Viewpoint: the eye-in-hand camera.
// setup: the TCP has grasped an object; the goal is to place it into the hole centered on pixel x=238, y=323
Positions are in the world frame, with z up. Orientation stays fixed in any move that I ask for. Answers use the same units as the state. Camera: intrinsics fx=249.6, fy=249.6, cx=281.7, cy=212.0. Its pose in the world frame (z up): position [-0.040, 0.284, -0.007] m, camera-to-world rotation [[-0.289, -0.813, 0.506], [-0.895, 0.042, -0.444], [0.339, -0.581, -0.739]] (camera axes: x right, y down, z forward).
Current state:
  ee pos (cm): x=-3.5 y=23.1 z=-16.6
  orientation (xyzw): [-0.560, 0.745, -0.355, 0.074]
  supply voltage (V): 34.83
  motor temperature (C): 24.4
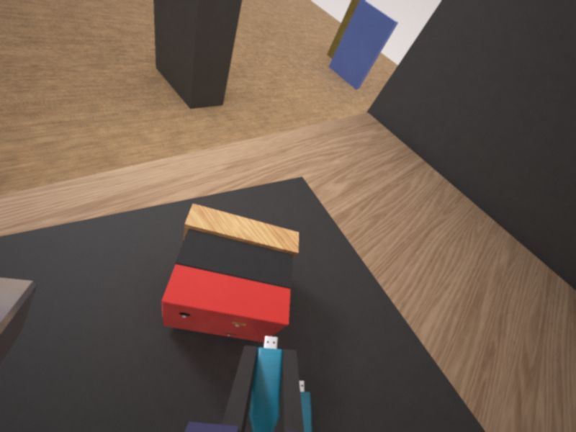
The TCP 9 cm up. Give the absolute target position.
x=-3.5 y=23.1 z=-7.6
